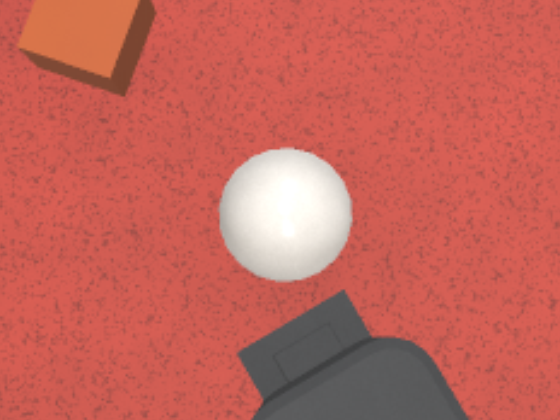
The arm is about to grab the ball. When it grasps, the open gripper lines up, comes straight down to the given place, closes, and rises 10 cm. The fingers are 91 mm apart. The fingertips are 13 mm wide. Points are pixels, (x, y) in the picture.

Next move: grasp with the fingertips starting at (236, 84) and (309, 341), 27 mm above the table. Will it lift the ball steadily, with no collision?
Yes.
